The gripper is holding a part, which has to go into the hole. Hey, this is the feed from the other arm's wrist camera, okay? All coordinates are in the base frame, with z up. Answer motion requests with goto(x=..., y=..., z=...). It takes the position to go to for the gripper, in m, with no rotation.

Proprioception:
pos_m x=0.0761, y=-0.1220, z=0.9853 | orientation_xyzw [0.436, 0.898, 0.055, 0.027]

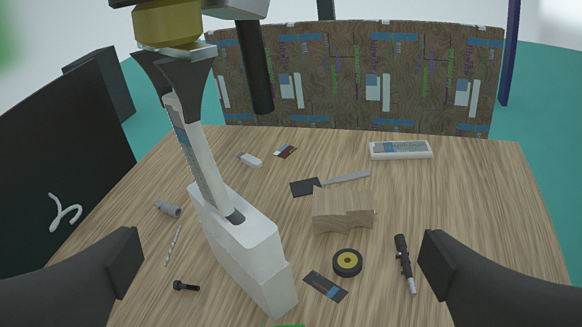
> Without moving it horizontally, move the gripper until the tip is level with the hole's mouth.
goto(x=0.0761, y=-0.1220, z=0.9816)
